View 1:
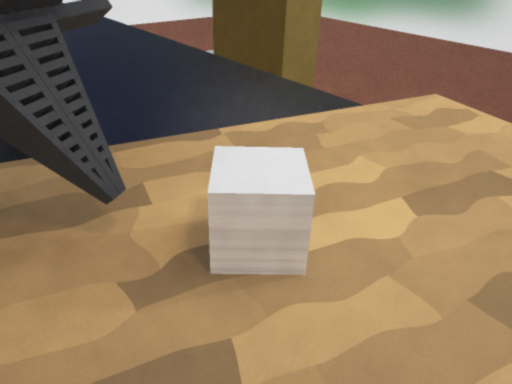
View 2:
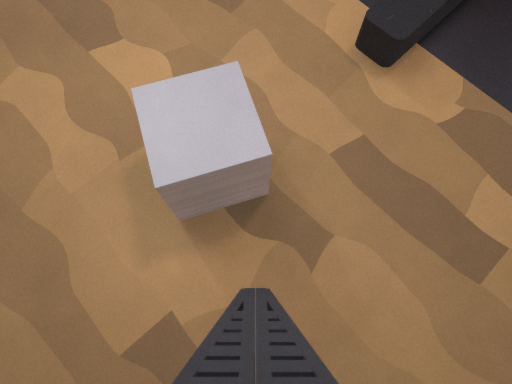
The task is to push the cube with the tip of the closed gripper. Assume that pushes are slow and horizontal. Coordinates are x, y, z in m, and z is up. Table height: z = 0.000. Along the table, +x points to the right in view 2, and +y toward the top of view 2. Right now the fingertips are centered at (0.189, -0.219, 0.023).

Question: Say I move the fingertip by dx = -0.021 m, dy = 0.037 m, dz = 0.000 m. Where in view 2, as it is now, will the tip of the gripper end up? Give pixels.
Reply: (192, 179)

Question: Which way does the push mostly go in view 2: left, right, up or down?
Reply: up

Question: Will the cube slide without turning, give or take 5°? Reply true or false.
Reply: false

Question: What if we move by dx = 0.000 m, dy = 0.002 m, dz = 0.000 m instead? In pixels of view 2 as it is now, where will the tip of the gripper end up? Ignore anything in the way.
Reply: (255, 288)

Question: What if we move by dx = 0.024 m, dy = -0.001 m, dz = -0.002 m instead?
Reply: (334, 298)
